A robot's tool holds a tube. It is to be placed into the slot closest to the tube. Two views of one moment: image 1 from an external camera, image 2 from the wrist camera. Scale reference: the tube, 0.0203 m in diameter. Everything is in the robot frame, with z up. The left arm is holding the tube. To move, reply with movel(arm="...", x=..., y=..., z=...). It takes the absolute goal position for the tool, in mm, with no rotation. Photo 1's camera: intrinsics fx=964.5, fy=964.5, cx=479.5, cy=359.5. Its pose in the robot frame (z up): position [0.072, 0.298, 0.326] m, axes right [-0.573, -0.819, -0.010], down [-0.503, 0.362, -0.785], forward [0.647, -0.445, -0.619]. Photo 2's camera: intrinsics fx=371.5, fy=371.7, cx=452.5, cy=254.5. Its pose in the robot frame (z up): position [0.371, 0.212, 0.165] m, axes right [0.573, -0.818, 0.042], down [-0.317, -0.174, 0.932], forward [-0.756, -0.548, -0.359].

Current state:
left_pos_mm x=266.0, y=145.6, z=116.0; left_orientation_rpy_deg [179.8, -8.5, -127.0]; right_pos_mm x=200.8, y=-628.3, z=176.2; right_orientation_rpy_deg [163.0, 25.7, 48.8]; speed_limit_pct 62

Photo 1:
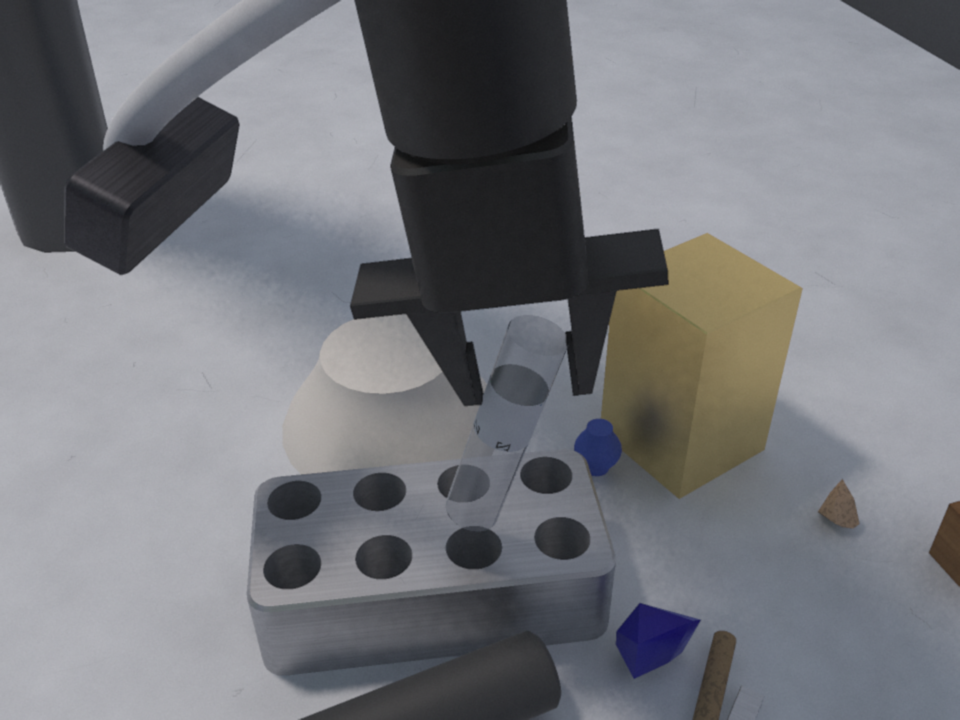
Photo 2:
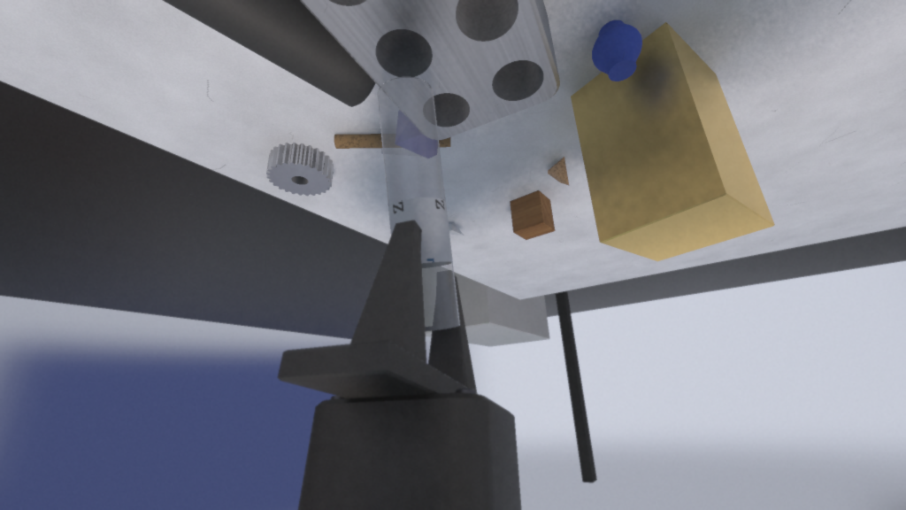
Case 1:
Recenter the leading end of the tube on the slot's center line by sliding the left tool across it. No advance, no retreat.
movel(arm="left", x=265.0, y=145.5, z=116.0)
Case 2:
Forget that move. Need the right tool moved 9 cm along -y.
movel(arm="right", x=200.8, y=-718.3, z=176.2)
